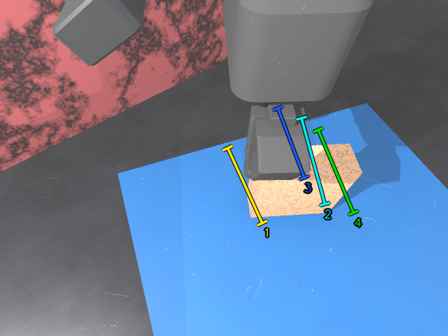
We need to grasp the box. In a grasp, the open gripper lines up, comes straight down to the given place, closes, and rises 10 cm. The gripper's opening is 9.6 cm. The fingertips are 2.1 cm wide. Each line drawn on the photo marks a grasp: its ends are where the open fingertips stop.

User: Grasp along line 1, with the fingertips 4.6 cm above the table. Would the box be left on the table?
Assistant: Yes
